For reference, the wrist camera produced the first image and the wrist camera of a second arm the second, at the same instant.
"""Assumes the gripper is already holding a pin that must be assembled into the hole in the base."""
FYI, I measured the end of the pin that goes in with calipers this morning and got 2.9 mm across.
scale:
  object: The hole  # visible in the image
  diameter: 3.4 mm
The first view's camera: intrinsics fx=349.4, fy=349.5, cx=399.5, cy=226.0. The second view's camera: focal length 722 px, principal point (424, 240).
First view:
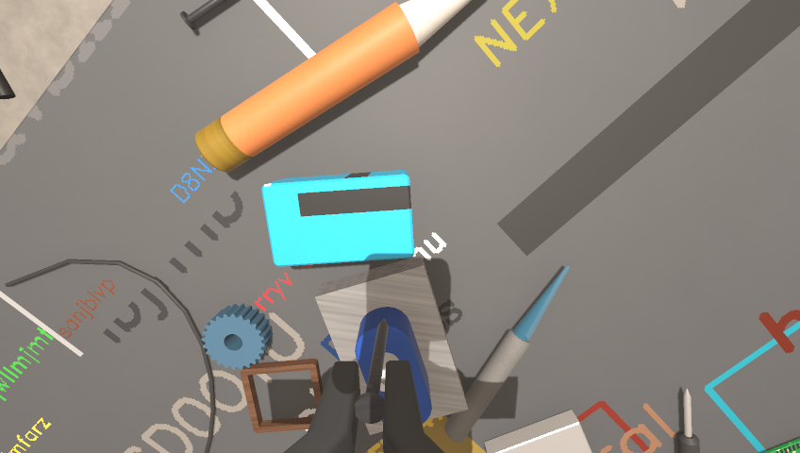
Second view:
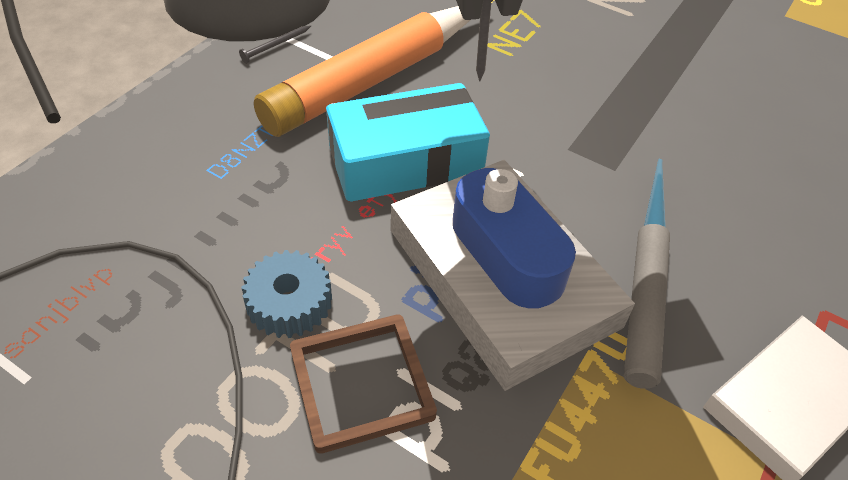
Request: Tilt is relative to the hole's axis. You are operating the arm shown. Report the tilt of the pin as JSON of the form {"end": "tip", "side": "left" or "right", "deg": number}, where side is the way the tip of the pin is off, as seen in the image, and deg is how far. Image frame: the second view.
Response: {"end": "tip", "side": "right", "deg": 2}
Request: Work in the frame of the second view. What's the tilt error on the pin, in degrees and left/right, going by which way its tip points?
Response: 2° right
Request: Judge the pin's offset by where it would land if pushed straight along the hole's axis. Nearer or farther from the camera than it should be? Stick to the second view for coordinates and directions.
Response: farther
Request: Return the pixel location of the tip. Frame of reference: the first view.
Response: (384, 319)
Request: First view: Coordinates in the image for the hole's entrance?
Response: (385, 380)
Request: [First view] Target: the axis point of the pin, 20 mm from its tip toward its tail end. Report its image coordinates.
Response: (377, 360)
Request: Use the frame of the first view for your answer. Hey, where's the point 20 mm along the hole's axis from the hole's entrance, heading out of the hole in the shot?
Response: (383, 426)
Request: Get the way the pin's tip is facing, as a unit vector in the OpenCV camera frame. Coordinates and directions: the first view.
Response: [0.04, -0.24, 0.97]
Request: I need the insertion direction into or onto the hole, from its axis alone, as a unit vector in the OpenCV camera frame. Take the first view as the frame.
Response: [0.00, -0.24, 0.97]
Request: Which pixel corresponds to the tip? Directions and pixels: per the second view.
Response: (479, 81)
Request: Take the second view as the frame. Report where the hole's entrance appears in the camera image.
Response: (502, 179)
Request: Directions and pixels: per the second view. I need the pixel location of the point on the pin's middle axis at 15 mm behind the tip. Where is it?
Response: (483, 40)
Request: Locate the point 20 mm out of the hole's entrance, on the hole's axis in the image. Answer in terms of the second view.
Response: (511, 129)
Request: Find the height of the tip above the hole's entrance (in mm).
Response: 12.8
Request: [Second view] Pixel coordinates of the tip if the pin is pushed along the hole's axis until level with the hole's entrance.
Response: (475, 112)
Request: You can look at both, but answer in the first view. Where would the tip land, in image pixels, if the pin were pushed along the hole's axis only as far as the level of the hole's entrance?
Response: (386, 299)
